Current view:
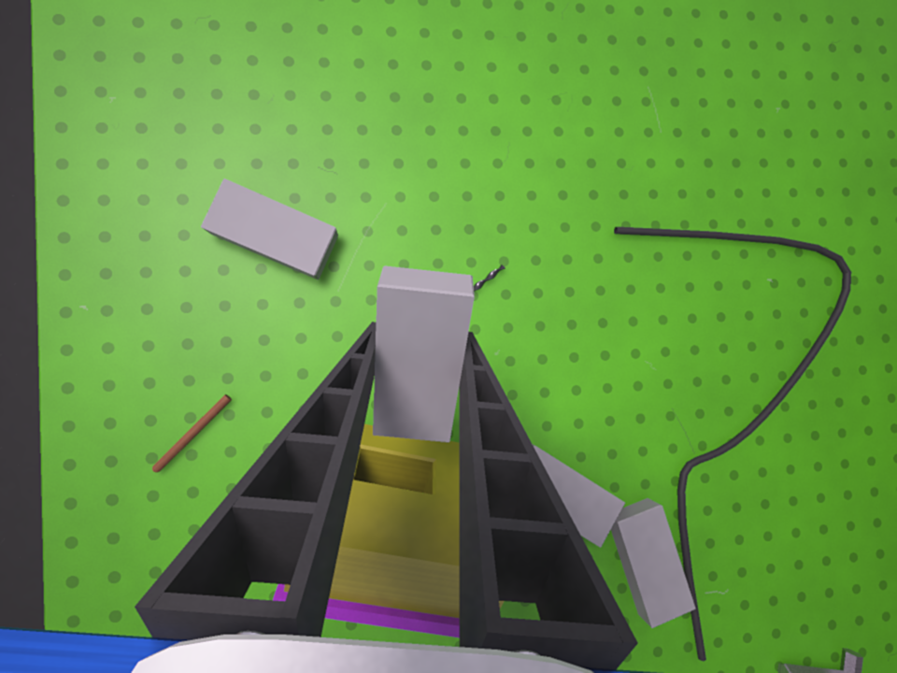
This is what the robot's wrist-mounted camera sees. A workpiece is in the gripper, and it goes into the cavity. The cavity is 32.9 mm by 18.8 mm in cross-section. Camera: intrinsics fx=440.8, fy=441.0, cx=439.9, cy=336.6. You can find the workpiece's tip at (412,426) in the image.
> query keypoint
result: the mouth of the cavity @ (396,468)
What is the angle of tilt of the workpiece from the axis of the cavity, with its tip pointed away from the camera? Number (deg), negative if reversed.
8
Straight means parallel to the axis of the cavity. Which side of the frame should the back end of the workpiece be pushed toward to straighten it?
Right
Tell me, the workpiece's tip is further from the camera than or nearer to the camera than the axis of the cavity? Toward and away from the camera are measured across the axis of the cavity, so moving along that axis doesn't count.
Nearer
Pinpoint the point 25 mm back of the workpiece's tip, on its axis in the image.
(417,372)
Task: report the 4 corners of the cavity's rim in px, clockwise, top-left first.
(361,446), (433,460), (433,492), (354,478)
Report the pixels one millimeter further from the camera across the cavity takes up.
1.7
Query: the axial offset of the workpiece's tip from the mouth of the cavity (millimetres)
35.4
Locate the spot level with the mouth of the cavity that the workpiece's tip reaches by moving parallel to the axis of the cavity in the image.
(393,495)
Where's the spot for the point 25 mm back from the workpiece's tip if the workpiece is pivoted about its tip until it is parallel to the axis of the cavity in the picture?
(428,369)
